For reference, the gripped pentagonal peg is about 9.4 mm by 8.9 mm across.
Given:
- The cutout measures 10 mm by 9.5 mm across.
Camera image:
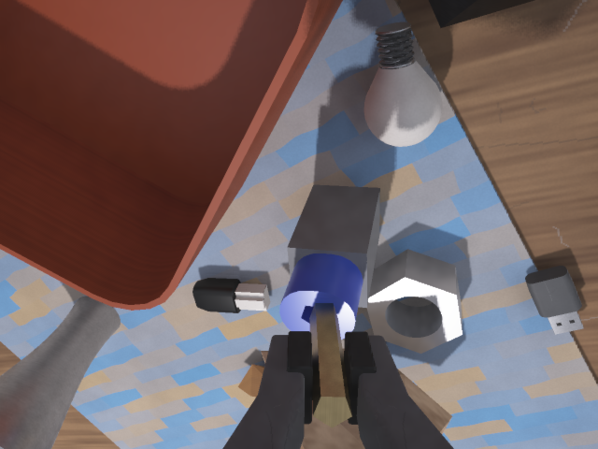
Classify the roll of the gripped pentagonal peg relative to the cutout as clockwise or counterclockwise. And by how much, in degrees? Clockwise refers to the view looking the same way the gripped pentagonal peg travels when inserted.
Clockwise, 3 deg
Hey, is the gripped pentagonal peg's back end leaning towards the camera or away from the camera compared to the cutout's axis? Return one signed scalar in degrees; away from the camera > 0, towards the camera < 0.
-18
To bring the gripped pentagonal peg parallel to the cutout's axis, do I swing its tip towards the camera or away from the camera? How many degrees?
Towards, 18 deg
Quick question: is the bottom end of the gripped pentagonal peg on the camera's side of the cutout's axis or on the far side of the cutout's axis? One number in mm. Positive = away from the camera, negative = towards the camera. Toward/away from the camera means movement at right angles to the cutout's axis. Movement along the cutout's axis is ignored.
-3.8
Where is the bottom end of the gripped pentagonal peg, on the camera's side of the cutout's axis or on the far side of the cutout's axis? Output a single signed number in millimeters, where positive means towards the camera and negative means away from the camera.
+3.8
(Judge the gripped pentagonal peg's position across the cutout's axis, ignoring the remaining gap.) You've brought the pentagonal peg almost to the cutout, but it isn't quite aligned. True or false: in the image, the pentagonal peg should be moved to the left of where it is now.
True
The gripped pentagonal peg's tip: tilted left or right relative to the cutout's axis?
Left
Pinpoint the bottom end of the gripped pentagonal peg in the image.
(323, 314)
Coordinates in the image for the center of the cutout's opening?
(315, 316)
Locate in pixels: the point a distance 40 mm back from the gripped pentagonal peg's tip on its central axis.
(330, 391)
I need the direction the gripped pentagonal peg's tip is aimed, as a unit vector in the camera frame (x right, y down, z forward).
[0.00, -0.32, 0.95]
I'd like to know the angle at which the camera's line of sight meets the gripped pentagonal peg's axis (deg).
29 deg
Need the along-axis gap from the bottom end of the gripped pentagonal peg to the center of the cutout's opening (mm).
1.8 mm
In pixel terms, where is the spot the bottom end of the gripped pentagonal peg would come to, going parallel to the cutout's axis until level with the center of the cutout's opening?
(324, 310)
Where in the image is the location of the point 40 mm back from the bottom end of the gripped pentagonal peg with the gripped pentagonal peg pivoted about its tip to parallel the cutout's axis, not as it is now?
(295, 418)
